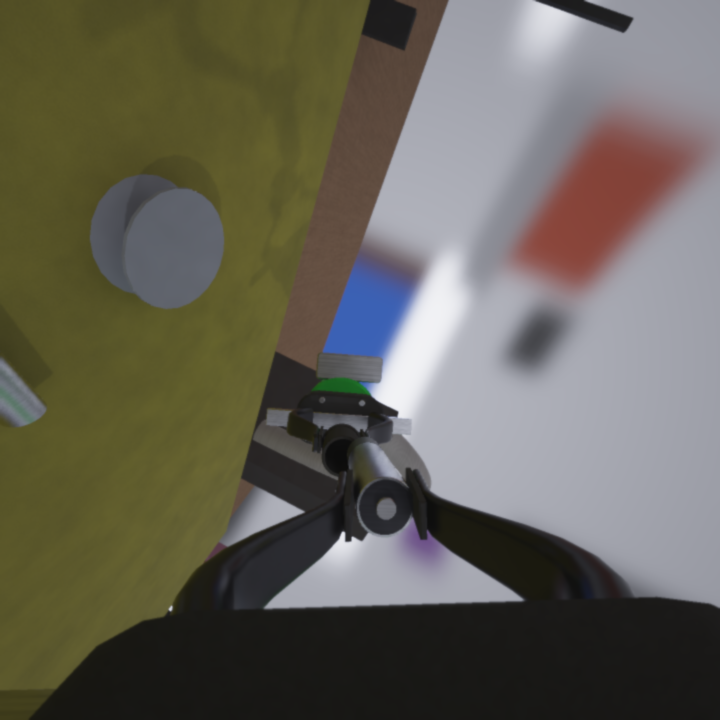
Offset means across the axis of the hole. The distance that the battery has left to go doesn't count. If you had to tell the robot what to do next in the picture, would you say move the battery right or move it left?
I'd say move it left.
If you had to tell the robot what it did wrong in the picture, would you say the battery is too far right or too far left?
I'd say it's too far right.
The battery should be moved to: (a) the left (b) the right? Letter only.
a
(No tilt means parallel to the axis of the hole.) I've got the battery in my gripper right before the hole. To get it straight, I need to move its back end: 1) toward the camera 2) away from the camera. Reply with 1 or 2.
2
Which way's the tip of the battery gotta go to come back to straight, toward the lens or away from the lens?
Toward
